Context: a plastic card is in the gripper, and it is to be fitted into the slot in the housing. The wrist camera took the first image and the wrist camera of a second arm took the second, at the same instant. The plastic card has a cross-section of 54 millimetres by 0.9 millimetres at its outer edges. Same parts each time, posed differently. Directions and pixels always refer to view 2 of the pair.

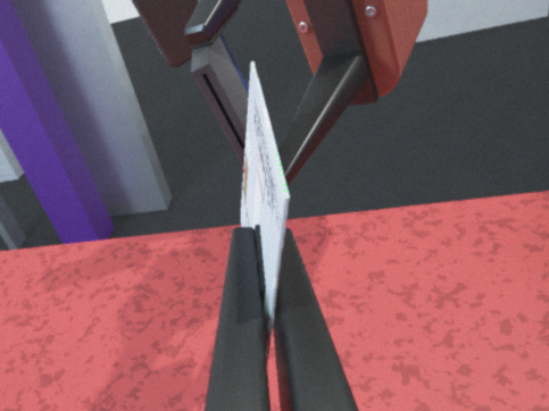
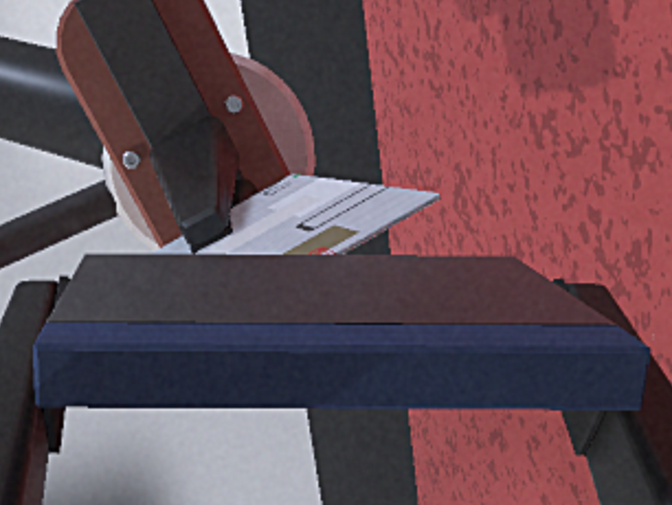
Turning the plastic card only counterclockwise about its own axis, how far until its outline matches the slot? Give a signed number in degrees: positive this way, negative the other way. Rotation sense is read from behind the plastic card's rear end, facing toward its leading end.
28
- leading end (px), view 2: [283, 285]
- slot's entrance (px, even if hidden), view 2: [299, 277]

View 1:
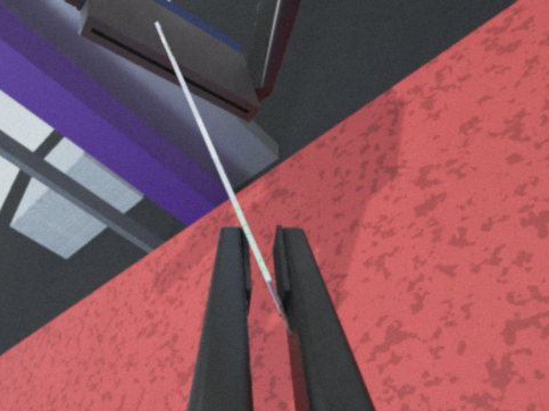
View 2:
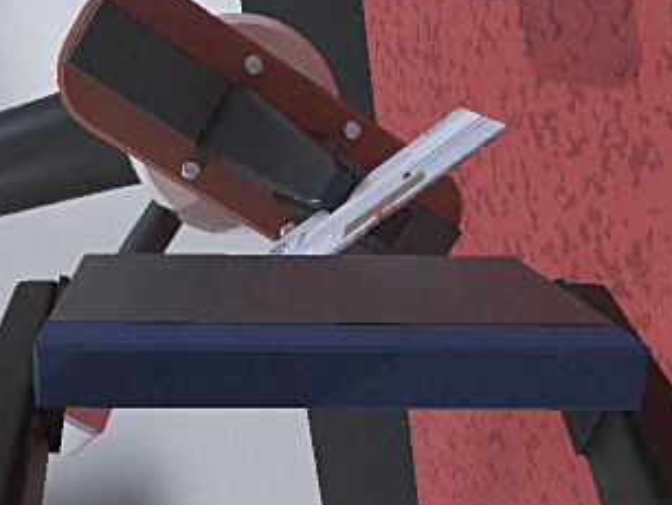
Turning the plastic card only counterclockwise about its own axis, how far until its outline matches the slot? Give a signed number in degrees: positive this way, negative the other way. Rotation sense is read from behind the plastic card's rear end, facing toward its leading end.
39
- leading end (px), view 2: [341, 246]
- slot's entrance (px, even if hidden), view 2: [299, 277]

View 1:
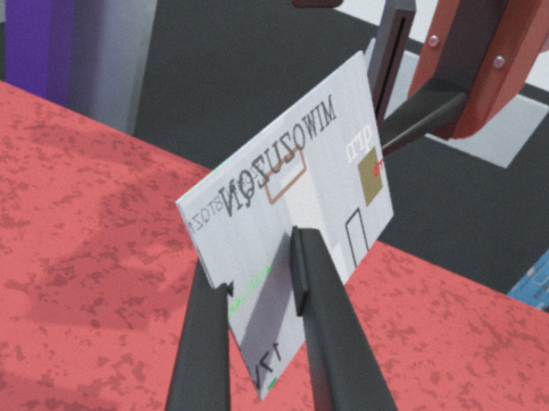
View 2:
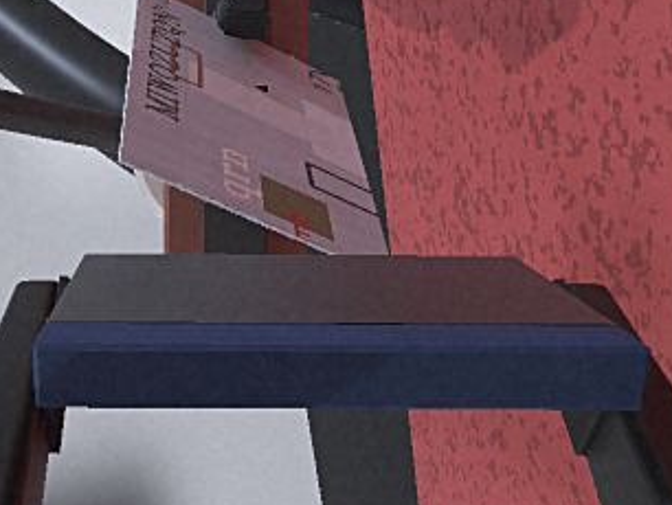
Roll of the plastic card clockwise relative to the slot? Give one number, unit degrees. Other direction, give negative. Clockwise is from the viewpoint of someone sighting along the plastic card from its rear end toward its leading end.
-26
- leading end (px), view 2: [263, 223]
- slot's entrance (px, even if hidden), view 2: [299, 277]

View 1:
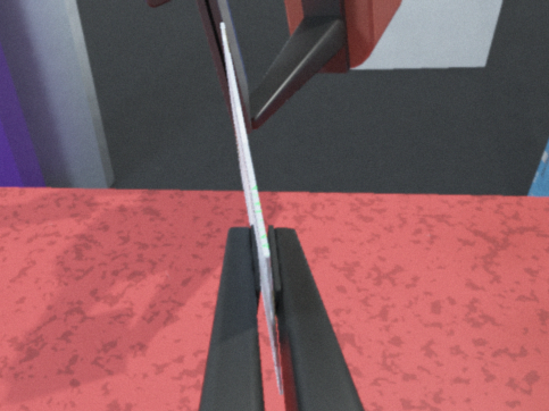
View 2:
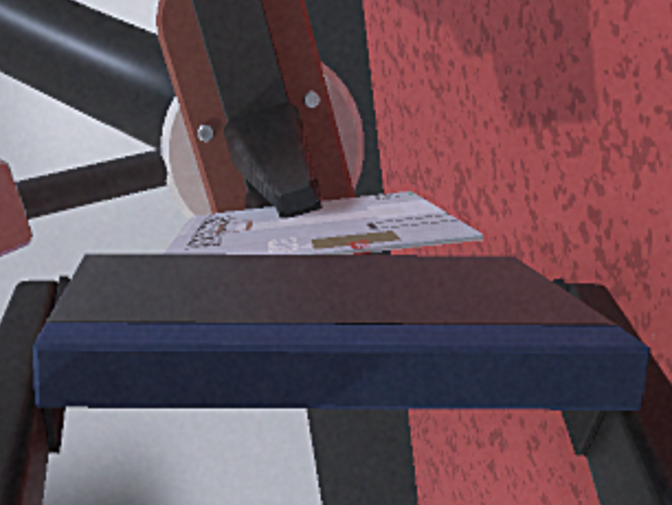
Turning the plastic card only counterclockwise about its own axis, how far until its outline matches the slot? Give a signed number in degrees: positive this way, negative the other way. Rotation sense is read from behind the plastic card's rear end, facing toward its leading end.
7
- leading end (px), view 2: [313, 255]
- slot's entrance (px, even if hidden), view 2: [299, 277]

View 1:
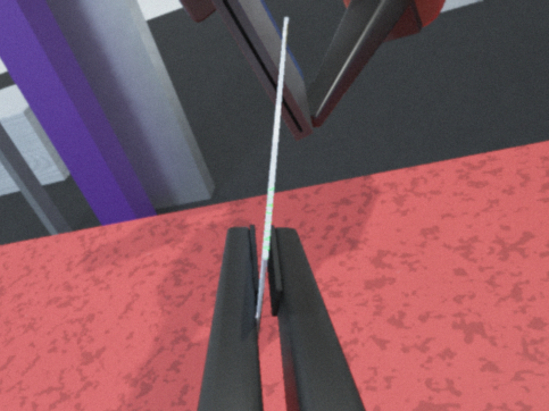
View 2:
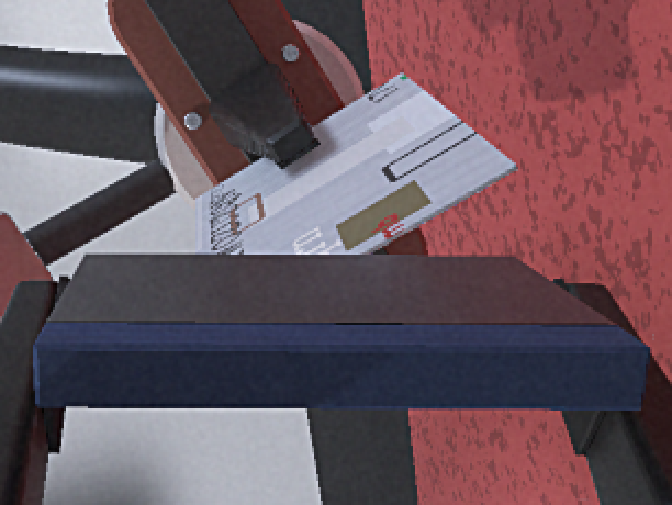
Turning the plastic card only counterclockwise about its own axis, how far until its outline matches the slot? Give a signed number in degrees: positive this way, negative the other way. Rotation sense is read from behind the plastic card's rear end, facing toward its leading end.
32
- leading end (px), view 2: [350, 262]
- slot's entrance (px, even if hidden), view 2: [299, 277]

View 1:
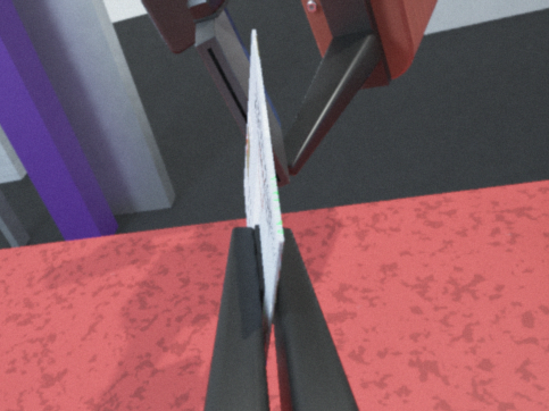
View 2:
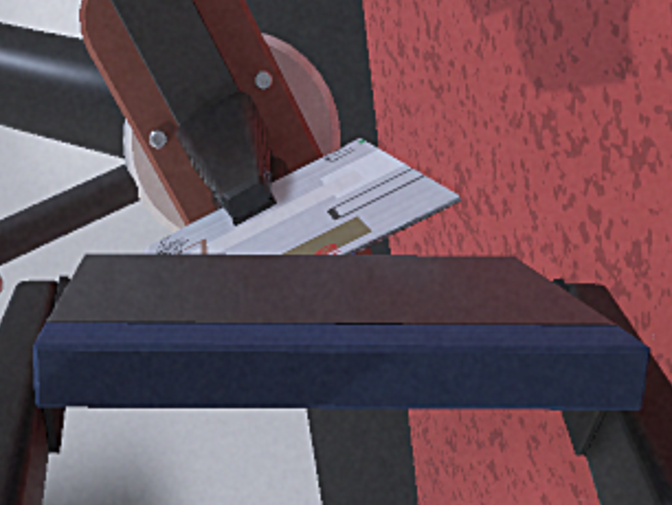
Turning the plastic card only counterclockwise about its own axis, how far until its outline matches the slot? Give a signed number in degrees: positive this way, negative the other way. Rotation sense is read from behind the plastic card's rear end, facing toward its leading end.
27
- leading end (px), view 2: [282, 286]
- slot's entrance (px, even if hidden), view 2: [299, 277]
